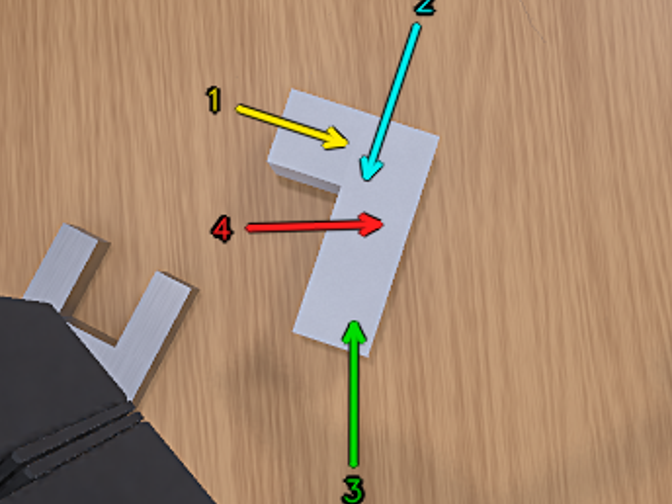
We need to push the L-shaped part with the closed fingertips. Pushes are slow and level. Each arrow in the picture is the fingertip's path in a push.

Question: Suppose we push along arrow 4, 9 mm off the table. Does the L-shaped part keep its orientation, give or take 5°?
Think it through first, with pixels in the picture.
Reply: The push goes from (249, 228) to (378, 224).
In the picture, it goes mostly right.
The center of mass is at (354, 213).
The push's line passes below the center of mass.
Pushing right, below the center of mass, turns it counterclockwise.
Answer: No
